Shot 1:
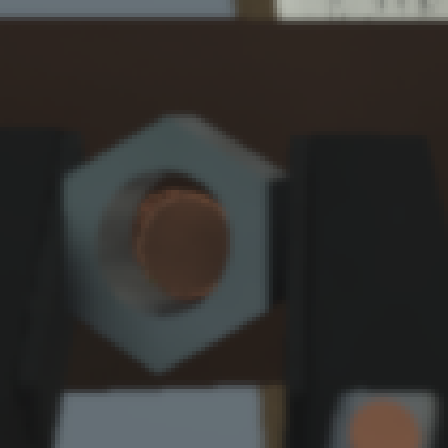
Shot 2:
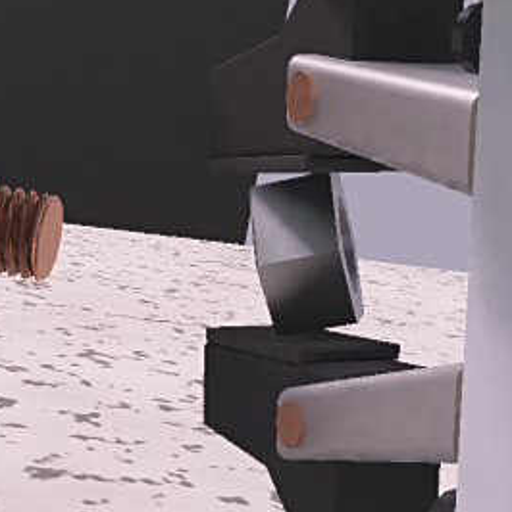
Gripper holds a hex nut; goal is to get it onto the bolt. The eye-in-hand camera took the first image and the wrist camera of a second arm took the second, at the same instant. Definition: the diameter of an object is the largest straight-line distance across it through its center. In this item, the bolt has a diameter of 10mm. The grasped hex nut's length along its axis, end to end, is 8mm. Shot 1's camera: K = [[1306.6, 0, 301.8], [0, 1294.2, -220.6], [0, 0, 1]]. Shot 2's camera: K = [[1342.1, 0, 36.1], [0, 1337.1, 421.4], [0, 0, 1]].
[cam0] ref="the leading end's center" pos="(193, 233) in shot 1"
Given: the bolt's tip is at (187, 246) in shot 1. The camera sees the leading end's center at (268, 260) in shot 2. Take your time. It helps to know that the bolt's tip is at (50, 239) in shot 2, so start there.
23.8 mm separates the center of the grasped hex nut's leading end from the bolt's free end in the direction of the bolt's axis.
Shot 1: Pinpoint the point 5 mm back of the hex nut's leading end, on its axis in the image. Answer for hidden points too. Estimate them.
(176, 238)
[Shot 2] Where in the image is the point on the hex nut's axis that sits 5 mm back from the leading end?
(314, 251)
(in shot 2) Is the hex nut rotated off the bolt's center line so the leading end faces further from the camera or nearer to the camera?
Further
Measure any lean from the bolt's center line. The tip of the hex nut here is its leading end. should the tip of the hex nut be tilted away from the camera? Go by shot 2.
no
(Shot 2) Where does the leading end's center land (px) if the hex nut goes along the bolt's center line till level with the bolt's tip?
(58, 223)
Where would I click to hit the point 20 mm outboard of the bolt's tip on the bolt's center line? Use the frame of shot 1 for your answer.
(208, 260)
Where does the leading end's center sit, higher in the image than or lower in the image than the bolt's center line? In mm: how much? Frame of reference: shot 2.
Higher, 1.8 mm
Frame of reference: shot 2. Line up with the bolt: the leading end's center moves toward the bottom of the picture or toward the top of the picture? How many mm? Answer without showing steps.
Down, 1.8 mm
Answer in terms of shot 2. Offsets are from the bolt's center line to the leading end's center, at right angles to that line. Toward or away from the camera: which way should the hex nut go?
Toward the camera
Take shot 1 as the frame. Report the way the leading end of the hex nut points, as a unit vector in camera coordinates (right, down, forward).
[0.20, 0.26, 0.95]
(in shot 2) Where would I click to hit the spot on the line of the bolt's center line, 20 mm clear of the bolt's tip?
(227, 270)
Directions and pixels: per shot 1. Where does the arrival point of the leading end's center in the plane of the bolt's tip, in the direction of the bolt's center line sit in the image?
(172, 220)
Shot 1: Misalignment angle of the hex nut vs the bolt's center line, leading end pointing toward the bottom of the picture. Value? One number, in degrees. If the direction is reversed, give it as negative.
-1
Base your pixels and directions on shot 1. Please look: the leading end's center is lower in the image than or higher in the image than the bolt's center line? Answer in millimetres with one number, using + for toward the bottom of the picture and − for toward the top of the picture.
-2.4
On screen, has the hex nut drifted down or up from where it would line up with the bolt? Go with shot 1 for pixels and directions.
Up
